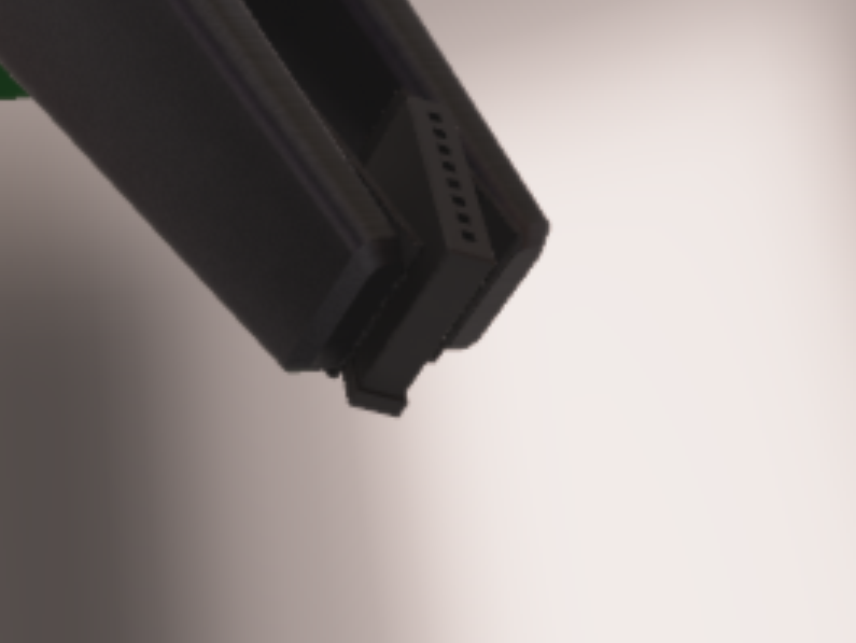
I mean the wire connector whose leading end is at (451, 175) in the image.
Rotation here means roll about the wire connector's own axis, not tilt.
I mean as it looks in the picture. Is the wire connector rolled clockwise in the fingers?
Yes
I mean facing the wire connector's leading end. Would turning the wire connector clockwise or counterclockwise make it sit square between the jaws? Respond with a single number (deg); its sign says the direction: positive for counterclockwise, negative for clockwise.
27
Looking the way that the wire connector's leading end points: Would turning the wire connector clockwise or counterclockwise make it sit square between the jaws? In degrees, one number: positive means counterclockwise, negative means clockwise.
-27
